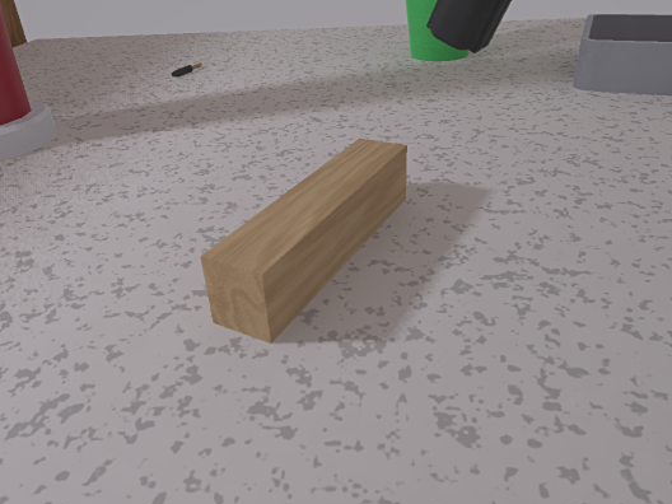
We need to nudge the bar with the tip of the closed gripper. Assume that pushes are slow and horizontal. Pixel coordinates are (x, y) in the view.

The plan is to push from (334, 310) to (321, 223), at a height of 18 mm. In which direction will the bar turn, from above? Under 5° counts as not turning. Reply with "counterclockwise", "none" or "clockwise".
clockwise
